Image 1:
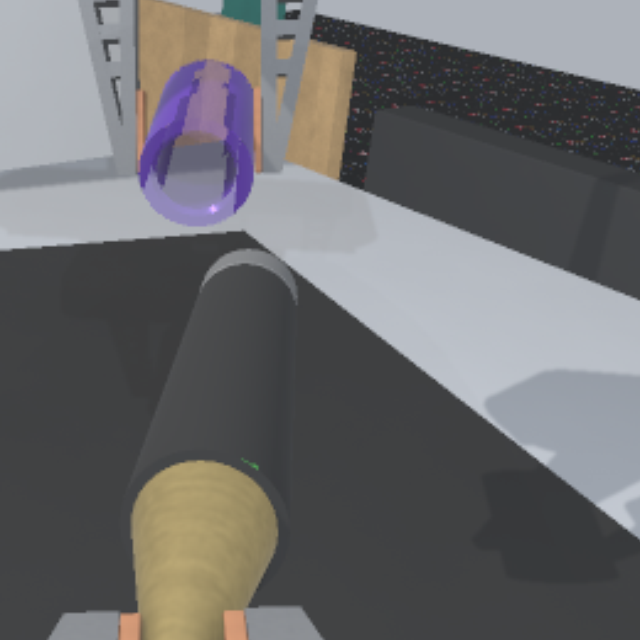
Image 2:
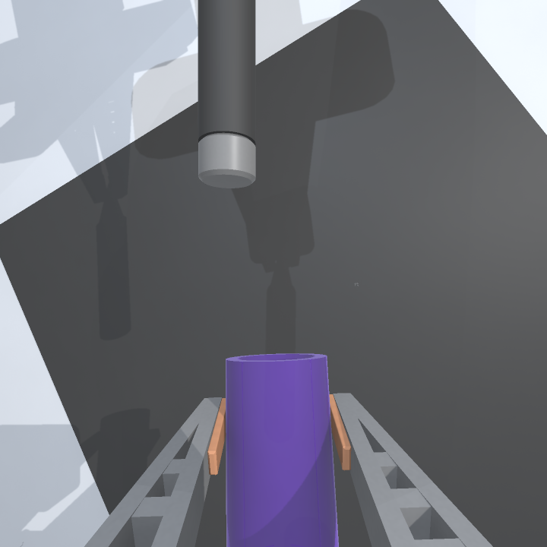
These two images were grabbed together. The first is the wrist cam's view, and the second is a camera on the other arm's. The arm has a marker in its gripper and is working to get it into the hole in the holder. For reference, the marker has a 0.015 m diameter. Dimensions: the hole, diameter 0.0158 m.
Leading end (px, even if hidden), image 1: [249, 293]
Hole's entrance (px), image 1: [195, 173]
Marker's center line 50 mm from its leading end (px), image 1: [225, 419]
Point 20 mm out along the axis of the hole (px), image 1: [188, 213]
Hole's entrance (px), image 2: [276, 357]
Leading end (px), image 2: [227, 181]
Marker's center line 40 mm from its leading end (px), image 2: [227, 28]
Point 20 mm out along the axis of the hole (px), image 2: [273, 270]
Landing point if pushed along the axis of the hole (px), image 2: [228, 357]
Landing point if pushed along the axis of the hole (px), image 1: [253, 188]
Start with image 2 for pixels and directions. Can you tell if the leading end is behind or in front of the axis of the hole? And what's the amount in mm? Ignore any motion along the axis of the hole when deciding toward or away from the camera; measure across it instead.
Behind, 4.1 mm
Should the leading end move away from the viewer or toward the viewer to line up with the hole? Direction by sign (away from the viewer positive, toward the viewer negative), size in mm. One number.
-4.1
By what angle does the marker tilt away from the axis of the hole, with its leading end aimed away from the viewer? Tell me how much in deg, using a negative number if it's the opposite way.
11.4
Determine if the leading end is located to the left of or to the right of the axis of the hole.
Left
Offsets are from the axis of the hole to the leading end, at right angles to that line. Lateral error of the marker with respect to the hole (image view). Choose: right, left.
Left
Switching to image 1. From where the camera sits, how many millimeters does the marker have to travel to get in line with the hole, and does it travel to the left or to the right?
11.6 mm, to the left
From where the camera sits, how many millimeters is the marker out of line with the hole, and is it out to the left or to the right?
11.6 mm, to the right
